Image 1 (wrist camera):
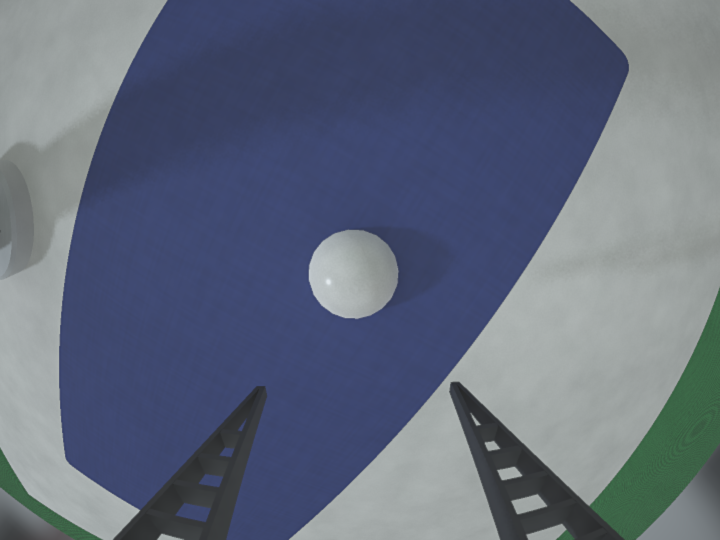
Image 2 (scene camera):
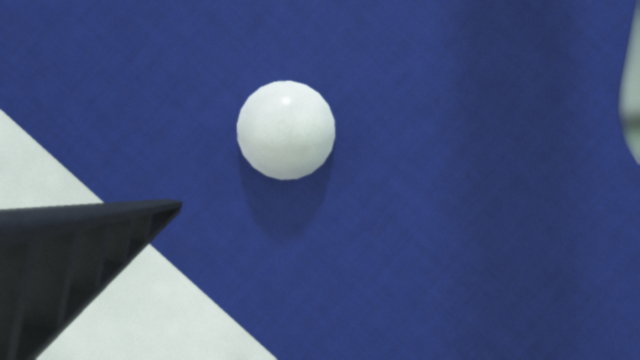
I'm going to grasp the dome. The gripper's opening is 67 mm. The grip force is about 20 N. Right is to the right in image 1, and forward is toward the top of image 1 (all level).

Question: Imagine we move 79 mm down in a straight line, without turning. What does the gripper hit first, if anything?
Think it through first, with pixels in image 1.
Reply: Path of the gripper's tip: (358, 392) to (356, 305)
Height above the table: 67 mm to -12 mm
After 67 mm, a finger hits the table at (291, 319).
Answer: The table
